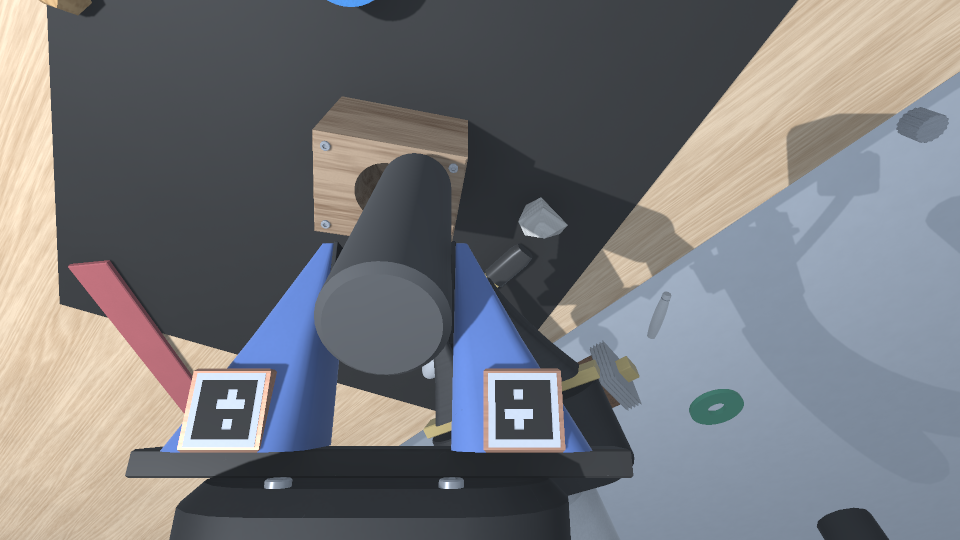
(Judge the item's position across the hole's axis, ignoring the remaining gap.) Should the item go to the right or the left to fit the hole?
It should go to the left.

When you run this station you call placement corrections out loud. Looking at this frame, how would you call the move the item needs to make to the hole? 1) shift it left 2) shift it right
1

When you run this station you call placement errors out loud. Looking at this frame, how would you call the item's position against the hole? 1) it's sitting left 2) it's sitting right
2

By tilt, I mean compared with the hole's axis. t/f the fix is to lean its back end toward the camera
false

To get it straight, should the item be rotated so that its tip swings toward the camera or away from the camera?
Toward the camera

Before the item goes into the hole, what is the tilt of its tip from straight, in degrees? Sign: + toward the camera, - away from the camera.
-9°

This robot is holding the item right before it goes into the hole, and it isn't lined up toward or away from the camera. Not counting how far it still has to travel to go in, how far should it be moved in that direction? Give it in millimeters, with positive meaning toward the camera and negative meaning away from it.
-11.7 mm
